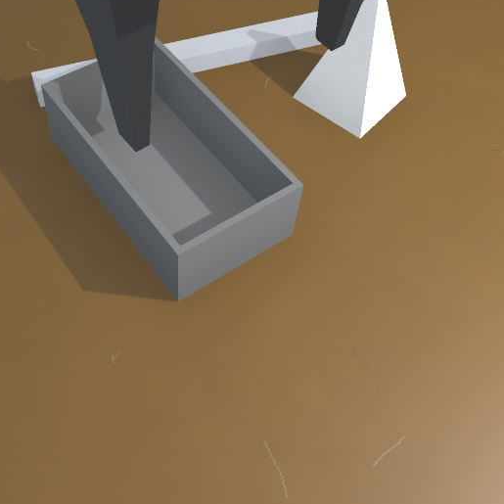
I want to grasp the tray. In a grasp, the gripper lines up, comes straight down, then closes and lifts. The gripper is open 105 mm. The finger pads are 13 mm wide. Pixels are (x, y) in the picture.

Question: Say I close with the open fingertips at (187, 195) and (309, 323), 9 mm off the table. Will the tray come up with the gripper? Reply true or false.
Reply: true
